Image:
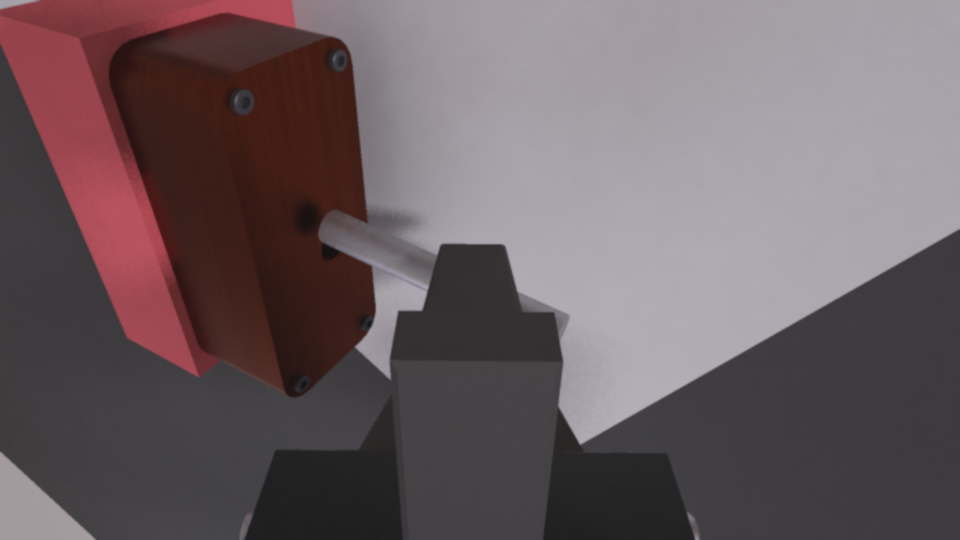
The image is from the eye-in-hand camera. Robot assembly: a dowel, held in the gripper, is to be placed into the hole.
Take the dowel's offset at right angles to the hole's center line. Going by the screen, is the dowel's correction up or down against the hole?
The correction is down on the screen.
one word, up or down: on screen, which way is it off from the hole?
up
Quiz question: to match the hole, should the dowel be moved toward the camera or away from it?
Away from it
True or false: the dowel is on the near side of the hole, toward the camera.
True
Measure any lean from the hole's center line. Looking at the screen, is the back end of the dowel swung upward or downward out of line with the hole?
downward
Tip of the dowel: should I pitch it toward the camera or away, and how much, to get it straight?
Away, 6°
